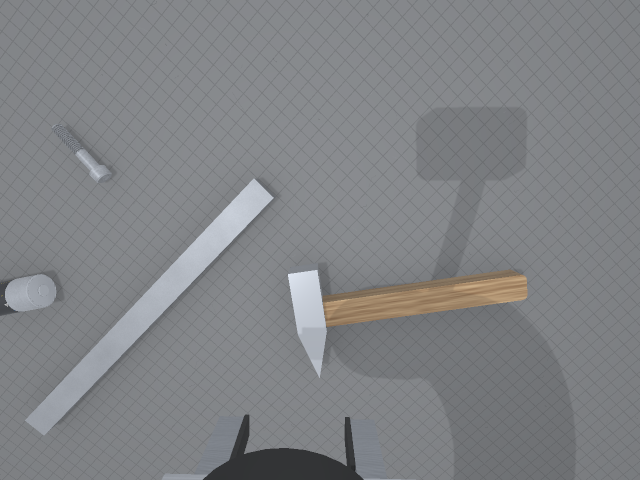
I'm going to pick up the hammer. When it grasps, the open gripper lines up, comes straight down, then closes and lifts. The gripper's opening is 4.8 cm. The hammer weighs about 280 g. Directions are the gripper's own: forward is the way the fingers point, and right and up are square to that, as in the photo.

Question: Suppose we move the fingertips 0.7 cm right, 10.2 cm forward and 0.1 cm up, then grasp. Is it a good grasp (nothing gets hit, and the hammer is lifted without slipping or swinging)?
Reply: Yes.

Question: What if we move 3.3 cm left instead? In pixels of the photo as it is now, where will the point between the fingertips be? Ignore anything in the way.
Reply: (232, 423)

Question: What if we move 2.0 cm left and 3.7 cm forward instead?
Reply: (268, 382)

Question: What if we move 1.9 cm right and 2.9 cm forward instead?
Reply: (332, 391)

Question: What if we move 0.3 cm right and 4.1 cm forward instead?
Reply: (307, 378)
